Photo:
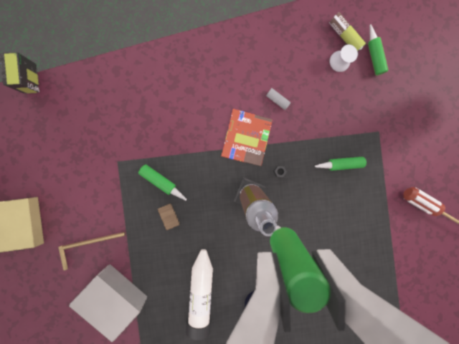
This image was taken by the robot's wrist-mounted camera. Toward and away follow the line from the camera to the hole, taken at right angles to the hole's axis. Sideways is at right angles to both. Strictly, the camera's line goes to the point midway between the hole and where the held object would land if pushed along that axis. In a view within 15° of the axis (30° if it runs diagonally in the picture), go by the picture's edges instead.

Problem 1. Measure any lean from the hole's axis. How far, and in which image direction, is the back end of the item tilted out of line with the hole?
3° to the left
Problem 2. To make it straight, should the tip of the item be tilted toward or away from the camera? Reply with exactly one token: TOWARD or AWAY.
TOWARD
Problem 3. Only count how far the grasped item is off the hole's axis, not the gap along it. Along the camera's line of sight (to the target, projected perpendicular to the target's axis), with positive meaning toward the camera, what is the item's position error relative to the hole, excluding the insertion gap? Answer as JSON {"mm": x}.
{"mm": 13.6}
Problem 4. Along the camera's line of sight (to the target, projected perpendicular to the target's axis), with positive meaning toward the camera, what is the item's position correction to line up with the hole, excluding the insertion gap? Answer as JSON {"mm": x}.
{"mm": -13.6}
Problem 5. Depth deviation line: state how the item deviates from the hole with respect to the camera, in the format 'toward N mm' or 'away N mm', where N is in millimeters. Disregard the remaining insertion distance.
toward 13.6 mm
